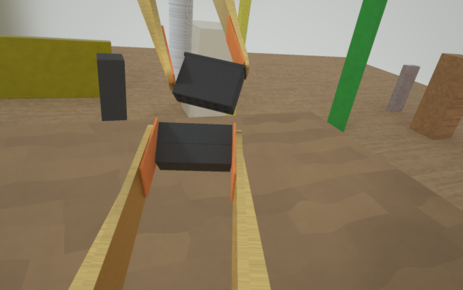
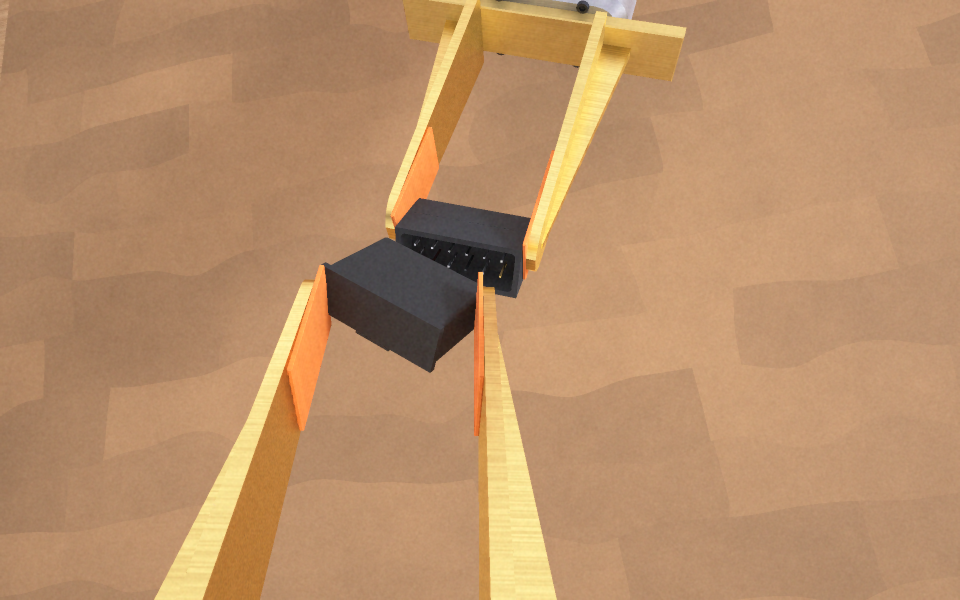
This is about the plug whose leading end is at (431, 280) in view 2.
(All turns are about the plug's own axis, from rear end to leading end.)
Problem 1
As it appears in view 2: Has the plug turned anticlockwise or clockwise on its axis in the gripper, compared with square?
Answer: clockwise
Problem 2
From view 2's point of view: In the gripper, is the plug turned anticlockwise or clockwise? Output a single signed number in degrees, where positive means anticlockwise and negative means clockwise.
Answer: -11
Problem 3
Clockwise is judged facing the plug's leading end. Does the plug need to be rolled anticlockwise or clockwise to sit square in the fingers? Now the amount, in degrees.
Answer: 11° clockwise
